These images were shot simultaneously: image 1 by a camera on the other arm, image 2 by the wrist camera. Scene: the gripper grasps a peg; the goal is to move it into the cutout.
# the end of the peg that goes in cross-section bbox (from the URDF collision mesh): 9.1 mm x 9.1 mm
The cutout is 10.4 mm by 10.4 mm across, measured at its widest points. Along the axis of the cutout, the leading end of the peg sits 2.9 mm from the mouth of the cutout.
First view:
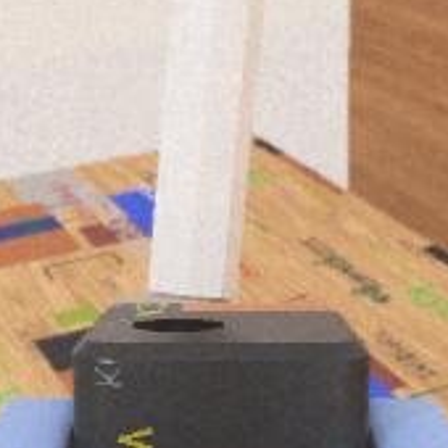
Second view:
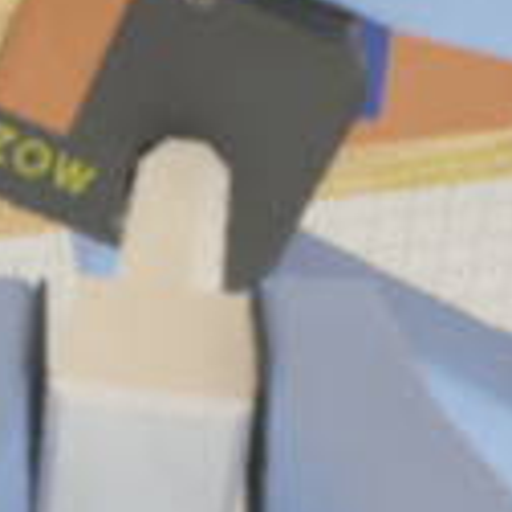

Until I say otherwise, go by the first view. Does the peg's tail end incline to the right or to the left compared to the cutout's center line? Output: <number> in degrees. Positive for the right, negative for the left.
6
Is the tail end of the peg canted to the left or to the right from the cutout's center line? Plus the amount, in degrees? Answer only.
right, 6°
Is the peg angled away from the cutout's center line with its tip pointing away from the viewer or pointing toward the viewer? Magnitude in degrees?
toward, 4°
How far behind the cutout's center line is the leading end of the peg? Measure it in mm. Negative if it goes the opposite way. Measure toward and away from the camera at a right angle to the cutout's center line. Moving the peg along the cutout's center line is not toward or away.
-0.1
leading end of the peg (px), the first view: (191,299)
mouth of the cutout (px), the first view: (177,325)
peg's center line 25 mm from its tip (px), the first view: (212,65)
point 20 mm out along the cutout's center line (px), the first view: (175,139)
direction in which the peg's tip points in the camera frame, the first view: [-0.10, 0.98, 0.16]
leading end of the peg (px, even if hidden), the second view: (182,182)
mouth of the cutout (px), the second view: (176,183)
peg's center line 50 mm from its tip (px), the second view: (156,366)
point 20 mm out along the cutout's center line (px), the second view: (173,267)
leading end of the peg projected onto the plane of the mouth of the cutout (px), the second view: (183,171)
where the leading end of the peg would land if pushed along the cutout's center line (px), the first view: (191,325)
